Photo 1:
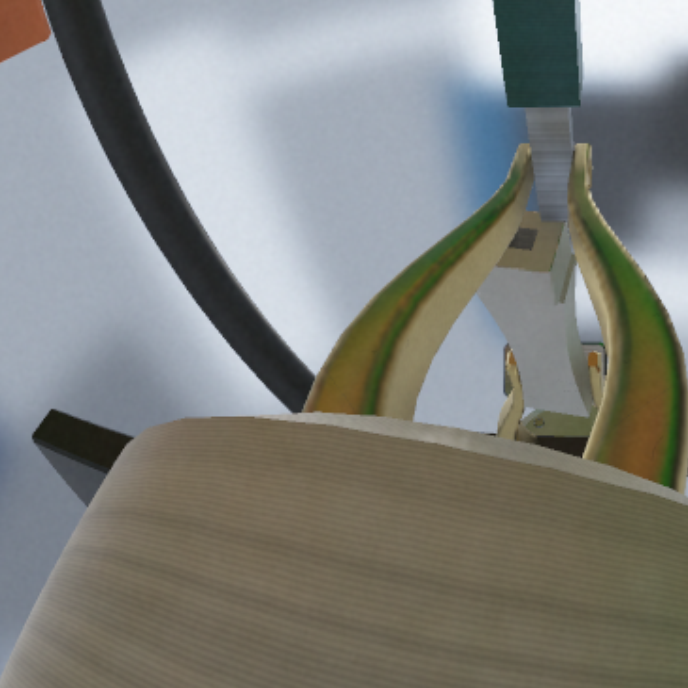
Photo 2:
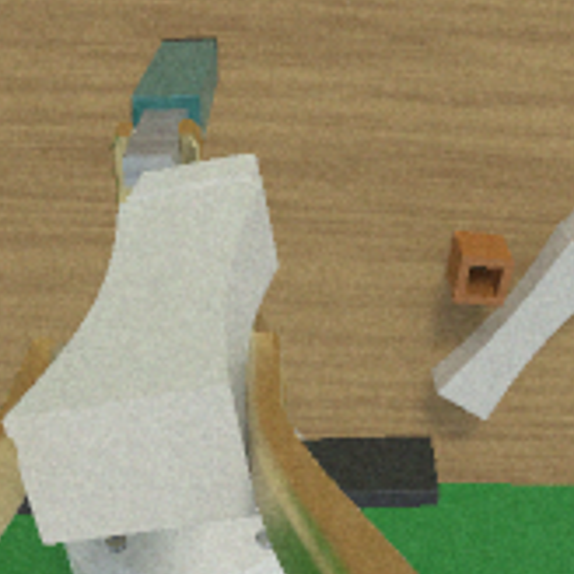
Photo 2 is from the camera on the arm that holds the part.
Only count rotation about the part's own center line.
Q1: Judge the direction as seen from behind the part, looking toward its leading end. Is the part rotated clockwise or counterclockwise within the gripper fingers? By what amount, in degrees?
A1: counterclockwise, 9.1 deg
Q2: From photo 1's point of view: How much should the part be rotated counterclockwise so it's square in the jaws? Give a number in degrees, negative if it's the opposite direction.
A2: 9.1
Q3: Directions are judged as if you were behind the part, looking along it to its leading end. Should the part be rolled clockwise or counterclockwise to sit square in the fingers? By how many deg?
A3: clockwise, 9.1 deg
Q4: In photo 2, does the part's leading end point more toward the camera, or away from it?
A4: away
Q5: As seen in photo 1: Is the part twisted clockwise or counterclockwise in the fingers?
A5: clockwise
